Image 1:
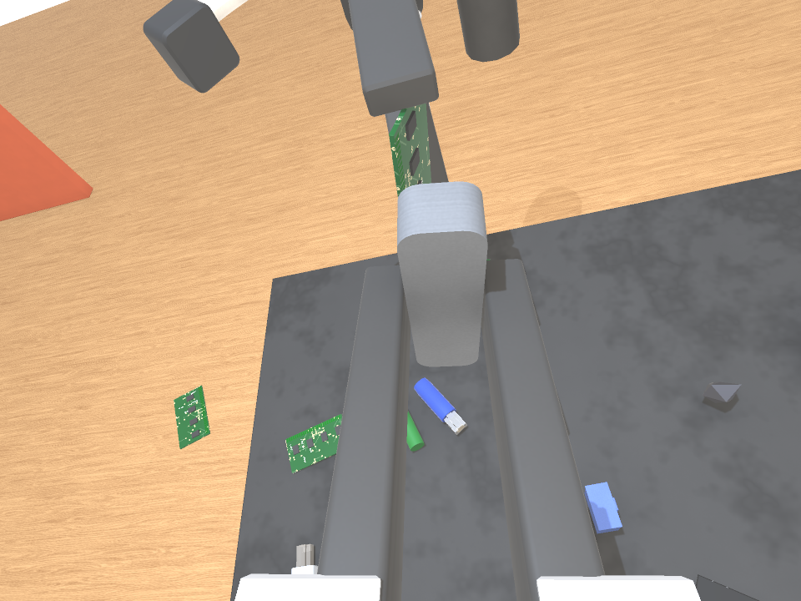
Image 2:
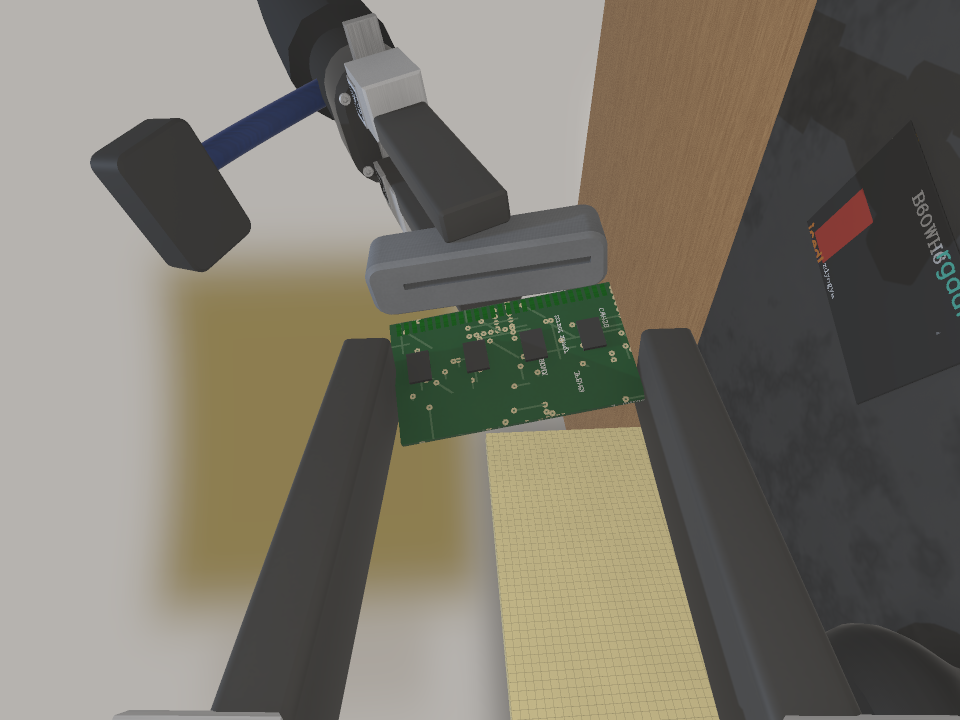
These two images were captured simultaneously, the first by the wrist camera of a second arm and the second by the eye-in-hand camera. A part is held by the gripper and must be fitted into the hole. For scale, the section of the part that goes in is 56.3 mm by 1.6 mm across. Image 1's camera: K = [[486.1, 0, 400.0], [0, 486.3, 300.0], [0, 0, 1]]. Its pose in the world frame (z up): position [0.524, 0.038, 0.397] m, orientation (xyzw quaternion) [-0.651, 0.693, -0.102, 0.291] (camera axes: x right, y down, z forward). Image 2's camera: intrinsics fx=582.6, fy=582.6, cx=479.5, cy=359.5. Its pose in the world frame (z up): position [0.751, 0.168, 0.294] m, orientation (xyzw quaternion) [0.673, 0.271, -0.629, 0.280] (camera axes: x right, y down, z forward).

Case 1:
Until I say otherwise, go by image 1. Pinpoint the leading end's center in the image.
[401, 206]
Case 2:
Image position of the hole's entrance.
[439, 273]
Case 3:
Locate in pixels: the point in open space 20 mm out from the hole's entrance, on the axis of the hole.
[436, 222]
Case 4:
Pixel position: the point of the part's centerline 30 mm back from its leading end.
[425, 150]
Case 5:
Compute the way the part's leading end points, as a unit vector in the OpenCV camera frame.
[-0.30, 0.79, -0.53]
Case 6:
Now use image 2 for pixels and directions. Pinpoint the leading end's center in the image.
[498, 304]
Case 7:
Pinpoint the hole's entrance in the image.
[496, 273]
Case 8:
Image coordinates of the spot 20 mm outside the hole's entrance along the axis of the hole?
[499, 317]
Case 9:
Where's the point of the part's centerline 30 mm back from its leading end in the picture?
[521, 412]
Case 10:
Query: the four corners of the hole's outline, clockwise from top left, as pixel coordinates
[403, 284], [590, 256], [590, 262], [405, 290]
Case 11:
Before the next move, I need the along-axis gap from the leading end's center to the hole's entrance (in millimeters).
28 mm
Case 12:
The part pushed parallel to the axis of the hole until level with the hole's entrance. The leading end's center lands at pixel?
[493, 240]
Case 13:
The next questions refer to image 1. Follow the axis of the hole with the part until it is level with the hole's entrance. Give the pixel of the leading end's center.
[400, 277]
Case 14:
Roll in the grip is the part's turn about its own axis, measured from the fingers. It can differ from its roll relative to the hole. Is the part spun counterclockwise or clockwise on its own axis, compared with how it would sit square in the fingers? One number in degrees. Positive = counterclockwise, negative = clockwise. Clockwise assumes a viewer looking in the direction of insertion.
2.8
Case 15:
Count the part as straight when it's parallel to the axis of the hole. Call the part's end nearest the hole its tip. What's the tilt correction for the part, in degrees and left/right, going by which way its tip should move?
16.9° right
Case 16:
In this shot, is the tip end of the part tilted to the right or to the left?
It's tilted to the left.
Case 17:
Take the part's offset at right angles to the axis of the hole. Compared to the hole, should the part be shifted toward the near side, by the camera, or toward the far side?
Toward the near side, 2 mm.
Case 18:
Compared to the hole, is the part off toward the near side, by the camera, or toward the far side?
Toward the far side, 2 mm.
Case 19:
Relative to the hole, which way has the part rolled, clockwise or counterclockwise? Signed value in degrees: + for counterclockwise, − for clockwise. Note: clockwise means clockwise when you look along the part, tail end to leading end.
-0.9
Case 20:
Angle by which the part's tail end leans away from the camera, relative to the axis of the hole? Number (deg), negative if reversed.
3.7
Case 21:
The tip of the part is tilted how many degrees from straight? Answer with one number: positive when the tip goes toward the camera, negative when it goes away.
+3.7°
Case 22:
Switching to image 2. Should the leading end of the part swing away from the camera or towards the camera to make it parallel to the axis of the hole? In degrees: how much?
away, 16.3°
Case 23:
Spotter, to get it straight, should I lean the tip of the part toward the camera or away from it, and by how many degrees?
Away from the camera, 16.3°
